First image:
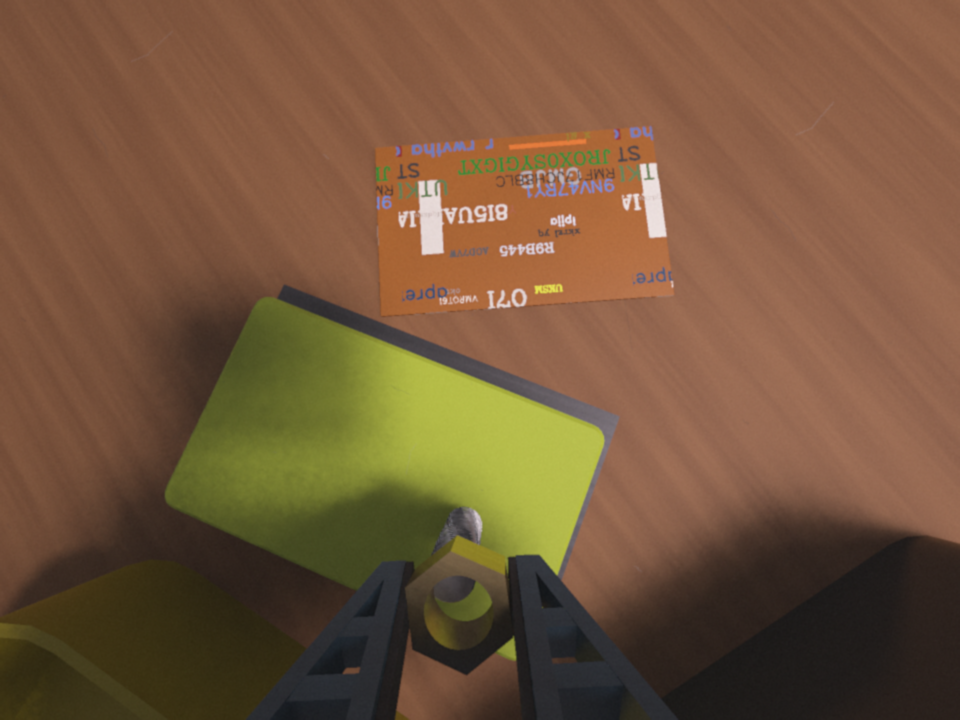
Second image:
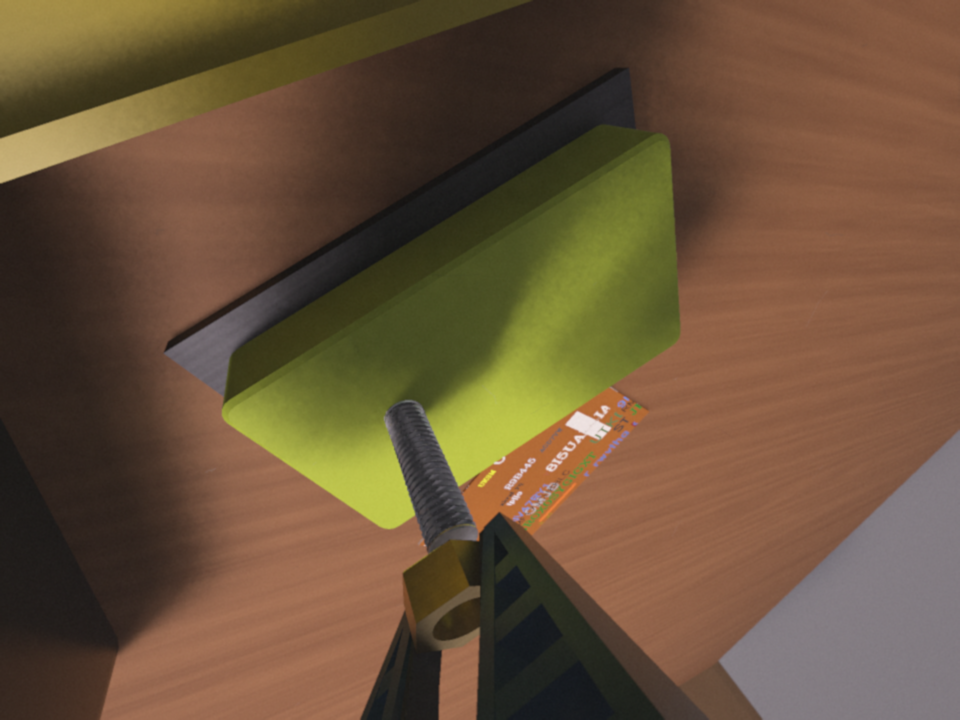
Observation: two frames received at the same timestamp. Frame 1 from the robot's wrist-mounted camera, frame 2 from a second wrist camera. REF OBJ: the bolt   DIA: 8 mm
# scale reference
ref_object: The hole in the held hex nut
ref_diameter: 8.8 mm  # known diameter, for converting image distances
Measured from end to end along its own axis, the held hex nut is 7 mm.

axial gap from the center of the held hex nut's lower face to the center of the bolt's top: 2.6 mm
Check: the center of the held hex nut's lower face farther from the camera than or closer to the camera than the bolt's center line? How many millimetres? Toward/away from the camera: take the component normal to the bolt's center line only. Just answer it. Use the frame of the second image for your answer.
0.9 mm farther
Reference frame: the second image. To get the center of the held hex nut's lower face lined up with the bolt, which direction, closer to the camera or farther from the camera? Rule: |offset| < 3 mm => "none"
none
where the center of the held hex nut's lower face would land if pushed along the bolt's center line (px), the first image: (465, 580)
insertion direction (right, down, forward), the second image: [-0.39, -0.54, 0.74]
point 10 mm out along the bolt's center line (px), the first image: (442, 607)
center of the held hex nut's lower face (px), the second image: (447, 570)
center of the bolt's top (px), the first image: (450, 576)
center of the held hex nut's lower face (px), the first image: (464, 588)
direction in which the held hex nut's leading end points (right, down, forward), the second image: [-0.40, -0.51, 0.76]
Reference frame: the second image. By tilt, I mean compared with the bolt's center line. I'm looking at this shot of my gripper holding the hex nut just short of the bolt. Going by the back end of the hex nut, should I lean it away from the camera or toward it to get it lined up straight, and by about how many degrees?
Away from the camera, 2°
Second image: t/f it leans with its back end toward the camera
true
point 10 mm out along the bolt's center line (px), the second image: (481, 614)
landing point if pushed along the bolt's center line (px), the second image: (441, 553)
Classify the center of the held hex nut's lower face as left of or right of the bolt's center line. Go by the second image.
left
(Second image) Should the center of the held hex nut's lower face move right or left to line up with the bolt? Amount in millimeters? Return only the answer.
2.1 mm right
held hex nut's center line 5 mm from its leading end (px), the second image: (460, 605)
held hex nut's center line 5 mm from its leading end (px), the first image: (460, 605)
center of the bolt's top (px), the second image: (454, 544)
